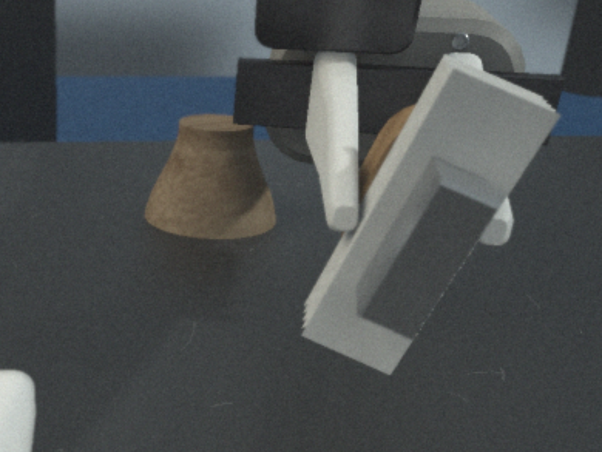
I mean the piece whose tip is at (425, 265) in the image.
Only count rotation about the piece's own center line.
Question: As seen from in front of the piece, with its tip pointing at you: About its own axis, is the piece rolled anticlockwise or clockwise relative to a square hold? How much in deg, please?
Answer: 20° clockwise

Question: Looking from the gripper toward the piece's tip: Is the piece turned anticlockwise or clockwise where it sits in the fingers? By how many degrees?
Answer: 20° anticlockwise

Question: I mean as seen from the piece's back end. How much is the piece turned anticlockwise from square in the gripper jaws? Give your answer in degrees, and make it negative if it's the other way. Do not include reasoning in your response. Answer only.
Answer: 20
